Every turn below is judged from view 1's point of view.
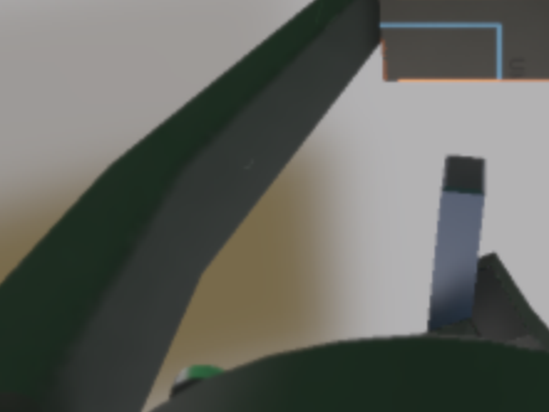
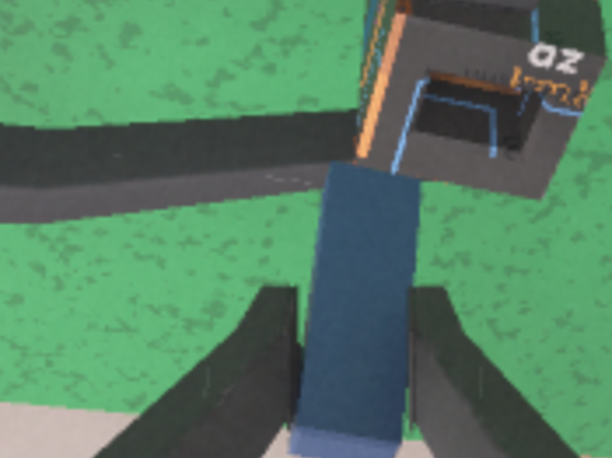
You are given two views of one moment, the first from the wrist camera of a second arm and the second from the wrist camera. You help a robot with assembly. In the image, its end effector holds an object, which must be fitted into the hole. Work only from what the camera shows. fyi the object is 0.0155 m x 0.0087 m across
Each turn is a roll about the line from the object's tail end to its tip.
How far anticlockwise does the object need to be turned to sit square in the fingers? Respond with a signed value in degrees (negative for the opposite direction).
-13
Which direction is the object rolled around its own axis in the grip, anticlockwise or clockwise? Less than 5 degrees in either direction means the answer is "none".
Anticlockwise
